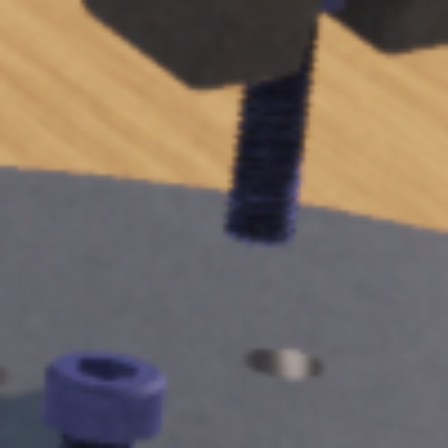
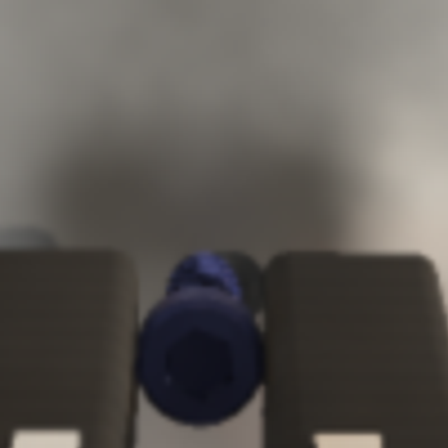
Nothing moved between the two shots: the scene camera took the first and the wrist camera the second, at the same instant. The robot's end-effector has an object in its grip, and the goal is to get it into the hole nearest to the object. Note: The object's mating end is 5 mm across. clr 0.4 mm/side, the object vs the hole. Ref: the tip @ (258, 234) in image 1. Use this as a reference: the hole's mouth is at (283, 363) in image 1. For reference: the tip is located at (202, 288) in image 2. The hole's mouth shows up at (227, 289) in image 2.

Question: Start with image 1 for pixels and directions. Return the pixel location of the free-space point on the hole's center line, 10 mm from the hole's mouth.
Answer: (301, 224)
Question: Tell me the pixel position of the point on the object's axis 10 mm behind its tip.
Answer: (275, 93)
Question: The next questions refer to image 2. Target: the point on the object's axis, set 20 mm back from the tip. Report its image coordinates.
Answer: (199, 363)
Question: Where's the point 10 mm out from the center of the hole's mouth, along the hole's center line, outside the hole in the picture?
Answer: (228, 322)
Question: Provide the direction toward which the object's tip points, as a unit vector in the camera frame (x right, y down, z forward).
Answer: [0.00, -0.04, 1.00]
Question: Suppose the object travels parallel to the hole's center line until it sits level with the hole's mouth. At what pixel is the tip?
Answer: (203, 260)
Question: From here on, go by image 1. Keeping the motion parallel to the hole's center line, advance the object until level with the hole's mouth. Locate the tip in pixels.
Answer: (243, 358)
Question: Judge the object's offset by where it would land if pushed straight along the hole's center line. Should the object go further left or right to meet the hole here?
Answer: right
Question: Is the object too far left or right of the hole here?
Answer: left
